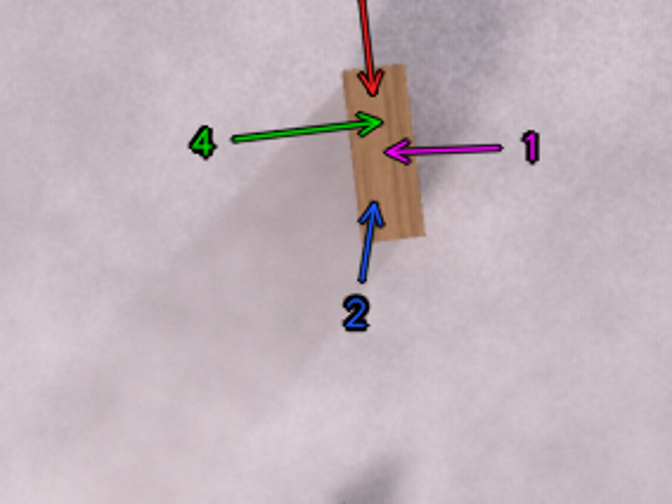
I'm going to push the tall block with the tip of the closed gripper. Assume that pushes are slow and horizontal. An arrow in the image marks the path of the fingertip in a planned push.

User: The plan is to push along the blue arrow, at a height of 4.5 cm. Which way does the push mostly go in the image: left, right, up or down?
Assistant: up

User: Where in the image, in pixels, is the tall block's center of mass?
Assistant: [382, 150]

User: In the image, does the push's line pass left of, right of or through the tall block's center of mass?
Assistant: Through it

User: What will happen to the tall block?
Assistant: It slides along with almost no turn.
